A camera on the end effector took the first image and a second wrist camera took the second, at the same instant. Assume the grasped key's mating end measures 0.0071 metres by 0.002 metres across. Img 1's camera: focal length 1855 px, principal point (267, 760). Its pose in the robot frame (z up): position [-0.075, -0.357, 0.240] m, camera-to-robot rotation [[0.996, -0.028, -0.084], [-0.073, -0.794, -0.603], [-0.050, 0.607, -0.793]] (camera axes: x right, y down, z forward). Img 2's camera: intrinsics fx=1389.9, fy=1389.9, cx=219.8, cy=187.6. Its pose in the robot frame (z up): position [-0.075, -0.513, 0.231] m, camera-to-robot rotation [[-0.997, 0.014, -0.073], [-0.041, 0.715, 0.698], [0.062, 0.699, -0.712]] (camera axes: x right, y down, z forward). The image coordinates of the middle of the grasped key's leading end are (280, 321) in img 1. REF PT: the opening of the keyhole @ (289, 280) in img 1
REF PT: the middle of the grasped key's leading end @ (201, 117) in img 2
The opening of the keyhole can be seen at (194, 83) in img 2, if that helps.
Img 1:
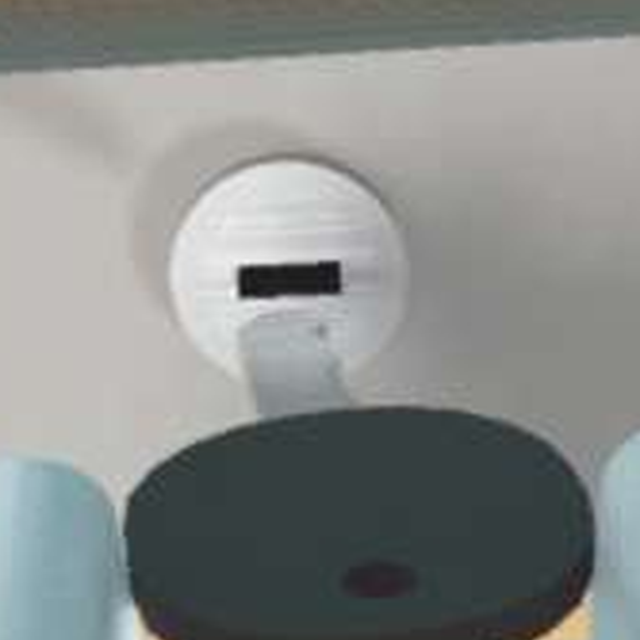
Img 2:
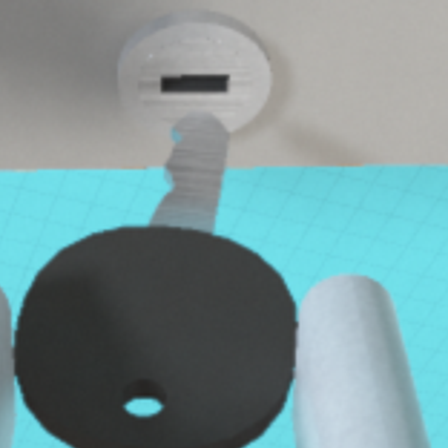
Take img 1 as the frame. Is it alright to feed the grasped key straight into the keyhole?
No. Swing the grasped key's back end 10° to the left and 3° further from the camera, pivoting on its tip. Then push it straight in.
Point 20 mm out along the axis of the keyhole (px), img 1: (276, 403)
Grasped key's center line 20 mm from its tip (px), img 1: (324, 446)
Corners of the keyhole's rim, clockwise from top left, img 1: (235, 265), (340, 260), (342, 294), (238, 299)
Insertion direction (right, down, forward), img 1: [0.05, -0.61, 0.79]
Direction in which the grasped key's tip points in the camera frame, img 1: [-0.13, -0.58, 0.81]
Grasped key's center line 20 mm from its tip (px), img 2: (174, 250)
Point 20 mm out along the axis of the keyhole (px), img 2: (204, 208)
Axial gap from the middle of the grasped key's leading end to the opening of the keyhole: 0.63 cm
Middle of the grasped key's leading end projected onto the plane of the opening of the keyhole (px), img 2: (198, 80)
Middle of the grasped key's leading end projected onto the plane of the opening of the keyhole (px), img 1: (284, 285)
